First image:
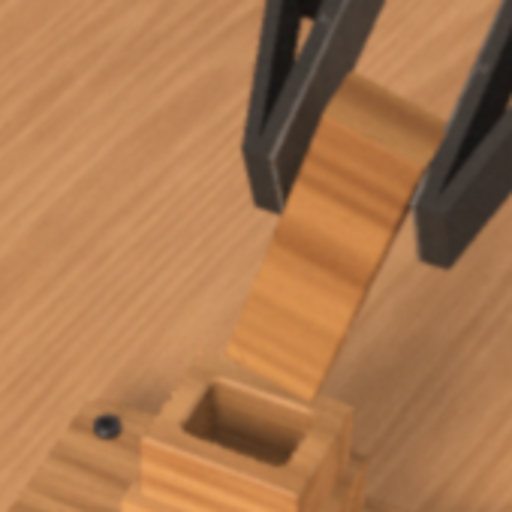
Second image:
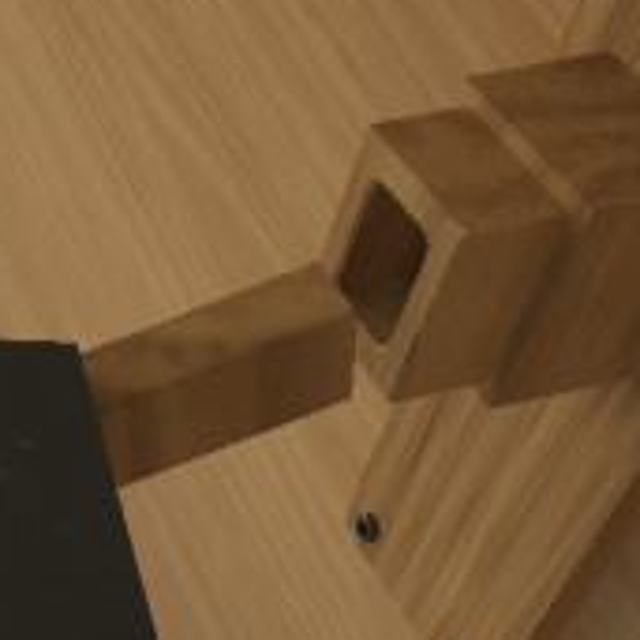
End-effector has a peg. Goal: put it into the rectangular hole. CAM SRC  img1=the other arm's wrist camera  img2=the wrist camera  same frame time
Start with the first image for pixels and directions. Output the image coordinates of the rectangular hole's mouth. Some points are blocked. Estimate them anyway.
(248, 421)
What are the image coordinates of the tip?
(280, 357)
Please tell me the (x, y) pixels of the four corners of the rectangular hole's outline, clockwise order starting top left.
(213, 376), (315, 414), (283, 467), (179, 428)
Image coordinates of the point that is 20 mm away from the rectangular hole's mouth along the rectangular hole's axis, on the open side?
(251, 313)
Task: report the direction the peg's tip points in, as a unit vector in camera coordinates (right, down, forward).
[-0.27, 0.50, 0.82]
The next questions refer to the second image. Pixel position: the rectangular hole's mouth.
(377, 267)
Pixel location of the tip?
(333, 331)
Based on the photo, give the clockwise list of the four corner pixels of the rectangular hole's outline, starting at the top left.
(373, 177), (428, 242), (380, 353), (331, 289)
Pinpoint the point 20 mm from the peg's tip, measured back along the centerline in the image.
(143, 405)
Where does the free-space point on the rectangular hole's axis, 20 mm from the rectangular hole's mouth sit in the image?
(195, 304)
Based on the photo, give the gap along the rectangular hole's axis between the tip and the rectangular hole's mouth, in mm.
7.4 mm
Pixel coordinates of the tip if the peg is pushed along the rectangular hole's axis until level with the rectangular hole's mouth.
(401, 317)
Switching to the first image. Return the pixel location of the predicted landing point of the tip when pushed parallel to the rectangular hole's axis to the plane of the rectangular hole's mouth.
(278, 396)
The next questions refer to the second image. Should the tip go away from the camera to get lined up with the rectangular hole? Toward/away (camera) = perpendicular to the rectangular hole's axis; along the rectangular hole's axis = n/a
Yes
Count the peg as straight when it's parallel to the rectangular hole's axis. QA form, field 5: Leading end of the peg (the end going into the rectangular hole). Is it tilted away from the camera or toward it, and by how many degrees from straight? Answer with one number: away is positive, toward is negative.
-10.9°
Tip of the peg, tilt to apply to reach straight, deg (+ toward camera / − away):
-10.9°
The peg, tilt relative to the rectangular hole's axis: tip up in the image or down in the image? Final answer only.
Up
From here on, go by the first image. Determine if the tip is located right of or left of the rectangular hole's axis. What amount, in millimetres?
Right, 3.9 mm
